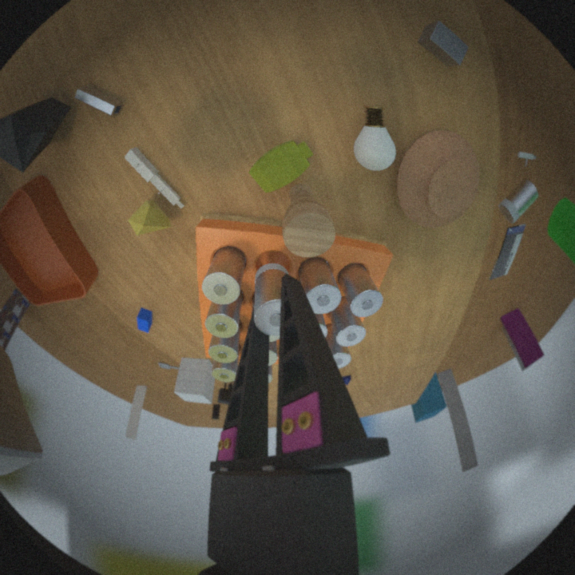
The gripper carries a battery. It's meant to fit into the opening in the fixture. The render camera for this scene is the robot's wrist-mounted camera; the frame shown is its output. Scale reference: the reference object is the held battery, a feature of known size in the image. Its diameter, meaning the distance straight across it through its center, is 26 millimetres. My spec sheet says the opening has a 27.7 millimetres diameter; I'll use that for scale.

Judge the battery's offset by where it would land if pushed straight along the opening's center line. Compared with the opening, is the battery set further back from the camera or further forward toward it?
Further back
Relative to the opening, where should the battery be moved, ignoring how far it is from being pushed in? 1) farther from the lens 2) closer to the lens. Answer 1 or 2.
2
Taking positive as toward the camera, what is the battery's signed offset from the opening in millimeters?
-2.5 mm
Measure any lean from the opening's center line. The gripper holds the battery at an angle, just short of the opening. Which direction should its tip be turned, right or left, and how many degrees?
Right, 3 degrees
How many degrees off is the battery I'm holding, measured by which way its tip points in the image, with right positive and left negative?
-3°
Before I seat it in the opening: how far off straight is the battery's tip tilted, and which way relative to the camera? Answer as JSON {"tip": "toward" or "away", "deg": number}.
{"tip": "away", "deg": 6}
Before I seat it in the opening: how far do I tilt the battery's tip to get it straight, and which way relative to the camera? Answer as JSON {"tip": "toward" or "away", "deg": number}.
{"tip": "toward", "deg": 6}
